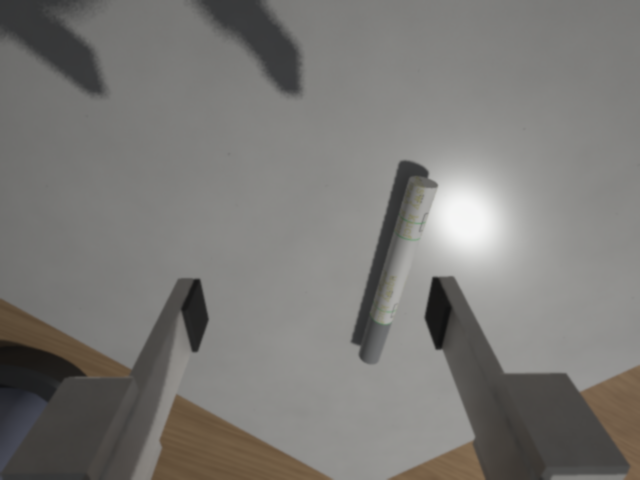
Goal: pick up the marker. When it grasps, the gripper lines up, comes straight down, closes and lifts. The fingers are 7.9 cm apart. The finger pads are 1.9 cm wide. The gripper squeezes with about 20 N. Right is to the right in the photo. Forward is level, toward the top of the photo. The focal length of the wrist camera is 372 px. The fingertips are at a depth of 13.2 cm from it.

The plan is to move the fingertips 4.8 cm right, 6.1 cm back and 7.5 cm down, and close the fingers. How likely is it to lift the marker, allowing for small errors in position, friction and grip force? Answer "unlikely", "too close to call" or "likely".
unlikely

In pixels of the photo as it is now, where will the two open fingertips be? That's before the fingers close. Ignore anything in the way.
[330, 293] and [459, 292]

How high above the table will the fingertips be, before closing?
2.1 cm
